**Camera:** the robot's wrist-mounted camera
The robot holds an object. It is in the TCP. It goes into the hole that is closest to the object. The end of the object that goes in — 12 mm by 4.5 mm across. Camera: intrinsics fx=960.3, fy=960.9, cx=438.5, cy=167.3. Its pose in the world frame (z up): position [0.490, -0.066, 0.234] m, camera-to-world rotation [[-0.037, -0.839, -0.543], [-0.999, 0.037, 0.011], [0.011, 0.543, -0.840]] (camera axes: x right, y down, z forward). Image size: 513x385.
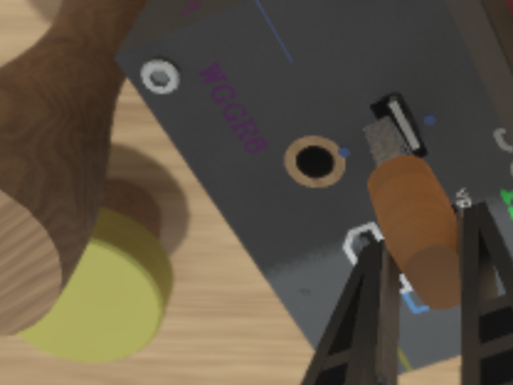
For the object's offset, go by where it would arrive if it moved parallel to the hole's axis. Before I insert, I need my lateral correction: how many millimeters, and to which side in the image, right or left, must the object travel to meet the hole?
1.2 mm, right
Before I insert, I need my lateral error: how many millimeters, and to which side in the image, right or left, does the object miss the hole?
1.2 mm, left
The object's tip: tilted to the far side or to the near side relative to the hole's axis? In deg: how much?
near side, 5.7°
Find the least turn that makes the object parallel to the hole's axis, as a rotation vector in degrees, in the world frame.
[-14, 7, 0]
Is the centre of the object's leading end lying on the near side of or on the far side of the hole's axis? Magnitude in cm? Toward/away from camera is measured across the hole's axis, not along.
near side, 0.04 cm
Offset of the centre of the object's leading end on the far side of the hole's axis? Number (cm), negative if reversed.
-0.04
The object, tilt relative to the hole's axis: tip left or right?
left
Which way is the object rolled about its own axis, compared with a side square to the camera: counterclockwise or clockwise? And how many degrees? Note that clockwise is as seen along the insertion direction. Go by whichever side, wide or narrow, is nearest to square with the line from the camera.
counterclockwise, 9.9°
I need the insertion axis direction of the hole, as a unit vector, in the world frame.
[0.00, 0.00, -1.00]
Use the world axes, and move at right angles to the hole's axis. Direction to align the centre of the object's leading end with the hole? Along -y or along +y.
-y
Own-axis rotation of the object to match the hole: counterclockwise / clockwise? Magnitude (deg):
clockwise, 1.3°
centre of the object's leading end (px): (391, 146)
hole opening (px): (399, 130)
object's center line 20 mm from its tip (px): (421, 228)
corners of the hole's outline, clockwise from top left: (368, 104), (398, 93), (429, 154), (401, 165)
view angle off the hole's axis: 30.7°
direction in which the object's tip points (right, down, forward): [-0.25, -0.62, 0.75]
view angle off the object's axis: 39.6°
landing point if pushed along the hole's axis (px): (392, 127)
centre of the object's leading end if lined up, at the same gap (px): (398, 148)
